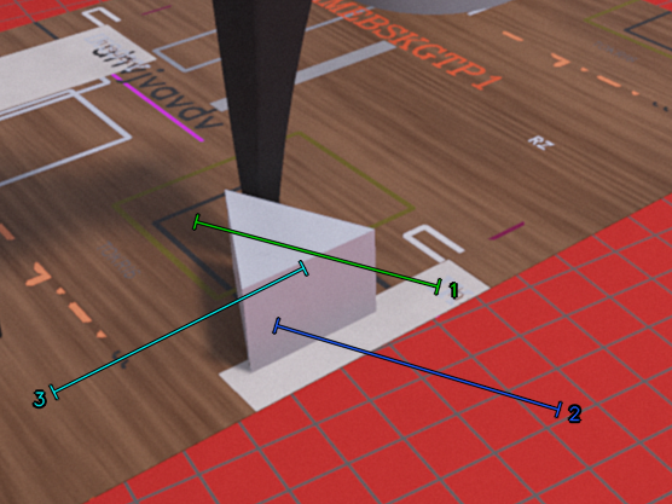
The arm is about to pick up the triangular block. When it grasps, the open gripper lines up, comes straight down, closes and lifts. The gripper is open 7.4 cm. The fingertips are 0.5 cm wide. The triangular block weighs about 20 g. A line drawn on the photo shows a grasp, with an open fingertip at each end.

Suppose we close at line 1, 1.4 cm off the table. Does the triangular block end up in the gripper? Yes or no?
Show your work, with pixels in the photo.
Open fingertips: [196, 221] and [438, 286]
Way in: clear.
The fingers overlap it by 1.3 cm from their tips.
Width at the pads: 4.4 cm
Once gripped, the pads press on it head-on.
Weight: about 20 g
Center of mass: [283, 276], 1.2 cm horizontally from the middle of where it's gripped
The pads can hold that.
Answer: Yes
